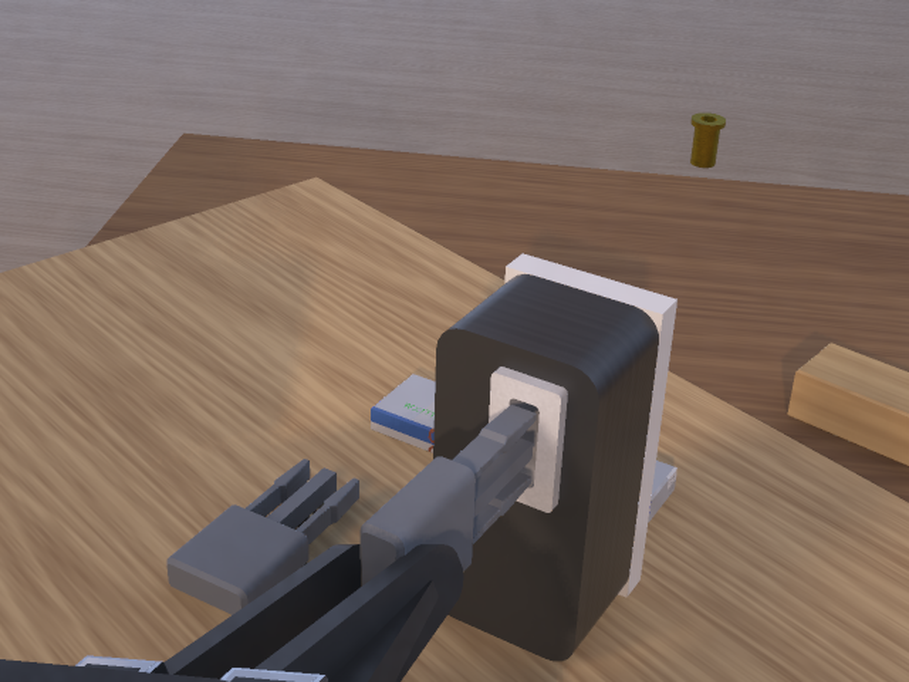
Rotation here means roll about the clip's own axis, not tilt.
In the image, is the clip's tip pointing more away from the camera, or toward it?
Away
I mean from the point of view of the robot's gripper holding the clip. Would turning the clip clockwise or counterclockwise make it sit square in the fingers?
Counterclockwise
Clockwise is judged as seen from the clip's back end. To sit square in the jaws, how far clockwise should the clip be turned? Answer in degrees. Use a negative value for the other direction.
-24.5
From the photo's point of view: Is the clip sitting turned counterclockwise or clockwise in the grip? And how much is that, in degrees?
24.5° clockwise
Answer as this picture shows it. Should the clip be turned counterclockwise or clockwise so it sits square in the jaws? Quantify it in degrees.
24.5° counterclockwise
